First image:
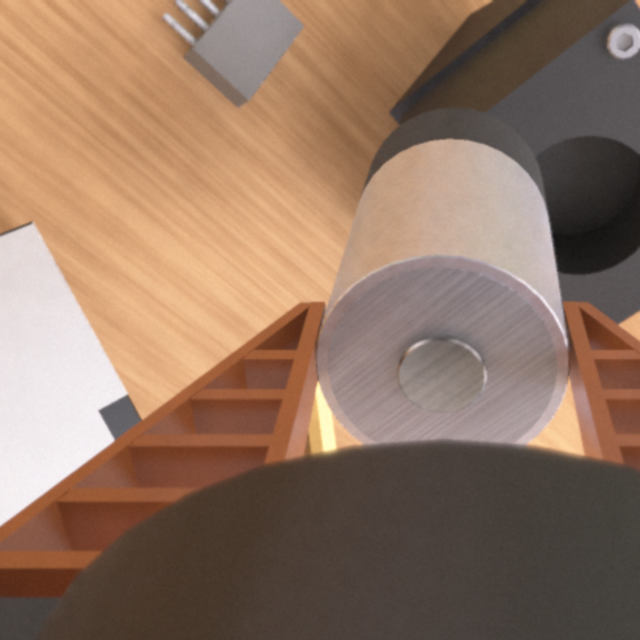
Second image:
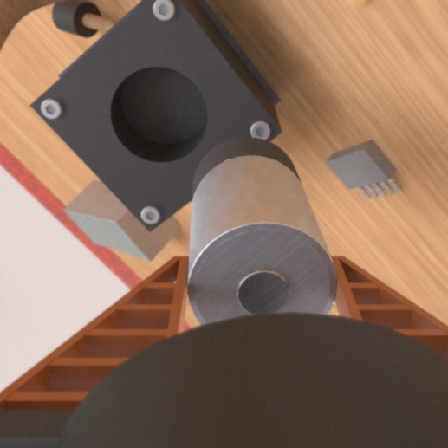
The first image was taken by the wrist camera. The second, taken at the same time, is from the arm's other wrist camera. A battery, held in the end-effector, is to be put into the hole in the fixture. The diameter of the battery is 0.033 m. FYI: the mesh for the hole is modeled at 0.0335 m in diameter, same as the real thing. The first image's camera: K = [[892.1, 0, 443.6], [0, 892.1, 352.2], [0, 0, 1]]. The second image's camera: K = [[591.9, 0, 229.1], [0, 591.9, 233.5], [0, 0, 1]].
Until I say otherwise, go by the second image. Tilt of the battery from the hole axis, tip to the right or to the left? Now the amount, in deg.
Left, 2.2 degrees
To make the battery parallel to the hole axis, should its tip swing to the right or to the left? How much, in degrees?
Right, 2.2 degrees
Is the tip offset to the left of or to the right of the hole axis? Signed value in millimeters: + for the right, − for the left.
31.4
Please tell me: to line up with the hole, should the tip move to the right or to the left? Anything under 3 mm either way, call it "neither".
Left
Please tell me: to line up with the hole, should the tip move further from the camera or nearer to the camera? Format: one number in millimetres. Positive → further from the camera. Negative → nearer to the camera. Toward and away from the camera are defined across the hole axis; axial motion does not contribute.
-10.2
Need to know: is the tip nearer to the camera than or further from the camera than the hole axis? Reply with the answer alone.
Further
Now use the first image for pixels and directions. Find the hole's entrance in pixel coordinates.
(583, 208)
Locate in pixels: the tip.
(454, 194)
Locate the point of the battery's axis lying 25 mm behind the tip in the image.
(450, 252)
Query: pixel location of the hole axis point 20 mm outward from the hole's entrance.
(596, 247)
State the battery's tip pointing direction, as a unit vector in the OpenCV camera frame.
[0.04, -0.53, 0.85]
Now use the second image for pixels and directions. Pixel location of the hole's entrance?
(159, 116)
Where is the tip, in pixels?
(245, 187)
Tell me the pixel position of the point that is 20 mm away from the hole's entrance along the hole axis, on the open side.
(152, 132)
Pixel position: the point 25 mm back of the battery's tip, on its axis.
(251, 221)
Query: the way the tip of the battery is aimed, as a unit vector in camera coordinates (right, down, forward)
[-0.04, -0.44, 0.90]
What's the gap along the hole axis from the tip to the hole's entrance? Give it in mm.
28.9 mm
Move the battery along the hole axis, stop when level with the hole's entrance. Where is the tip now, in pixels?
(243, 158)
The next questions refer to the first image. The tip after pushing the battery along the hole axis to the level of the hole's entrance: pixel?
(453, 142)
